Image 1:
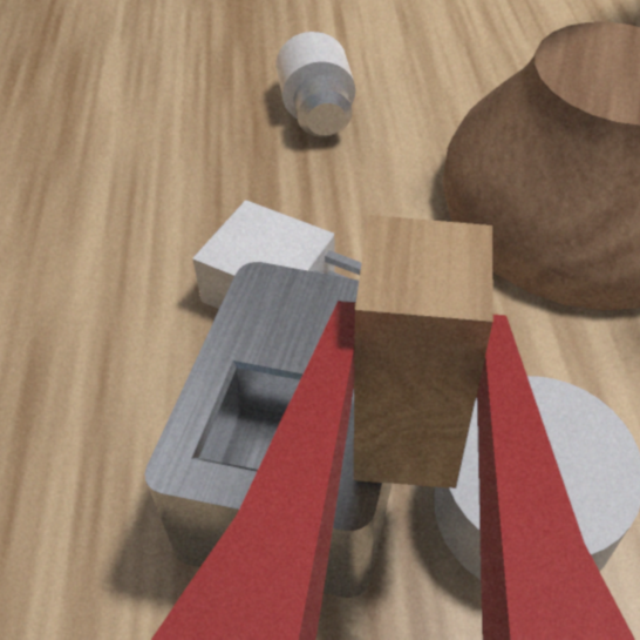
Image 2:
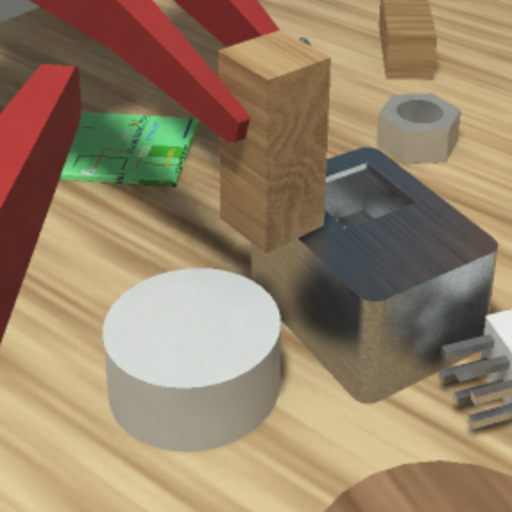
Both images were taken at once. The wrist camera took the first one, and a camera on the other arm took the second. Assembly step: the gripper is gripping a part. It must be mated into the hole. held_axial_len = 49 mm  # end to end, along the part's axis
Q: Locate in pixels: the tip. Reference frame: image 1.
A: x=408, y=439
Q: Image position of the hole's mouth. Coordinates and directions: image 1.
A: x=270, y=418
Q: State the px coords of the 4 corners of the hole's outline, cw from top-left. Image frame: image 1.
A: x=235, y=365, x=336, y=384, x=308, y=477, x=198, y=454
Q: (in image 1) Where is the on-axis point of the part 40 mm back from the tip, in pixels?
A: x=423, y=304
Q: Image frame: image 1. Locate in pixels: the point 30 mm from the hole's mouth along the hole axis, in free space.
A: x=258, y=322
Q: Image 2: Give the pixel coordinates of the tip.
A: x=272, y=221
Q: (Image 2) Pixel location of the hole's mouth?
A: x=357, y=194
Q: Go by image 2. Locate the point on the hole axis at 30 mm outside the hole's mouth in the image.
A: x=361, y=99
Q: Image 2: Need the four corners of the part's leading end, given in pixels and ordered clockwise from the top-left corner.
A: x=220, y=218, x=278, y=192, x=324, y=225, x=265, y=253
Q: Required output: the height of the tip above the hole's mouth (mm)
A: 1.6 mm
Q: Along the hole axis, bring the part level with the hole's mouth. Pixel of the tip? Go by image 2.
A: x=272, y=226
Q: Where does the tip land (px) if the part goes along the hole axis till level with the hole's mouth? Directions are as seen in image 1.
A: x=407, y=443
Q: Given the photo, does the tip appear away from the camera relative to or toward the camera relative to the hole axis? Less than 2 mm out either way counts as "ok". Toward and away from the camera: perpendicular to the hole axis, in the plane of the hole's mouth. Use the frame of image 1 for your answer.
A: toward
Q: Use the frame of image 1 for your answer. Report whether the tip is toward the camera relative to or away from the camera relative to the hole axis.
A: toward
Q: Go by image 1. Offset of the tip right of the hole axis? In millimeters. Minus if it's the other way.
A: 26.6
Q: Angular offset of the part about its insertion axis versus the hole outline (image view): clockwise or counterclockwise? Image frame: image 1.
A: counterclockwise
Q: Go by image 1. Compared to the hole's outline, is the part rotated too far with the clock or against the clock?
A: against
